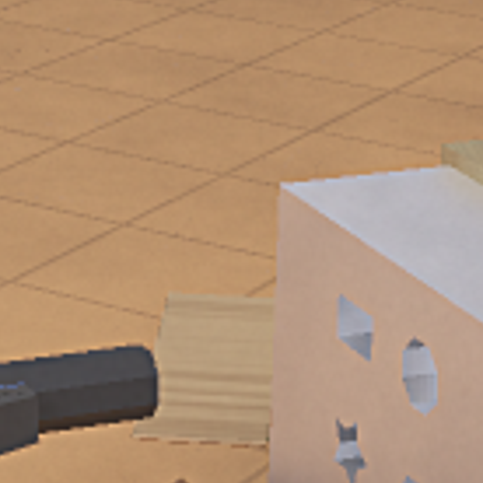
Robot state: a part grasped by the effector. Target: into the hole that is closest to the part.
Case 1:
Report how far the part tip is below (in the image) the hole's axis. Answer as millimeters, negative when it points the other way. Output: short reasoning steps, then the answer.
Leading end at [148, 380], hole at [419, 376]
Gap along the axis ≈ 37.1 mm
Pushed straight in, it lands at [409, 343]
Its miss has a component of 34.1 px toward the top of the picture
Scale that way ≈ 7.78 px/mm
Offset = 34.1 / 7.78 = 4.4 mm
Answer: -4.4
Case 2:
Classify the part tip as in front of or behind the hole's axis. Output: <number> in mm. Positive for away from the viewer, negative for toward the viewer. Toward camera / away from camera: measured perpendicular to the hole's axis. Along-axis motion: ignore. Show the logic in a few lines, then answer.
Leading end at [148, 380], hole at [419, 376]
Gap along the axis ≈ 37.1 mm
Pushed straight in, it lands at [409, 343]
Its miss has a component of 5.2 px away from the viewer
Scale that way ≈ 3.52 px/mm
Offset = 5.2 / 3.52 = 1.5 mm
Answer: 1.5
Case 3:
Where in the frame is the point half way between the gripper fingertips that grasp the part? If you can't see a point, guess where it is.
[10, 397]
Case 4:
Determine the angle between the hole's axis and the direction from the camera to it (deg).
63°
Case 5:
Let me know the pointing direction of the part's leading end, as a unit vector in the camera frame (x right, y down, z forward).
[0.93, -0.06, 0.36]
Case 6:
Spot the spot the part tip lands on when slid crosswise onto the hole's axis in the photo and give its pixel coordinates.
[157, 415]
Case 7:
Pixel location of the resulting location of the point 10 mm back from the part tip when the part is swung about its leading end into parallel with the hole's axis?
[74, 390]
